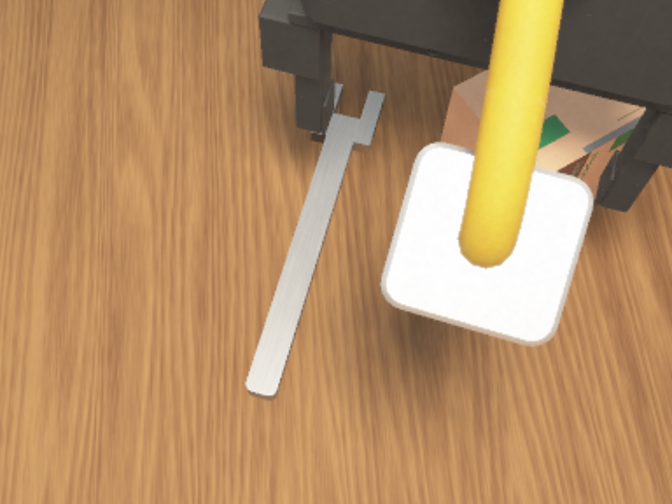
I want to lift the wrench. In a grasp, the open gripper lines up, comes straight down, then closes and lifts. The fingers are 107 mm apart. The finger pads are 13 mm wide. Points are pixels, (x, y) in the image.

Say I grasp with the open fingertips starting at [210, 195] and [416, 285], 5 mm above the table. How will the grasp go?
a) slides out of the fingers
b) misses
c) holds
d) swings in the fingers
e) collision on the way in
c
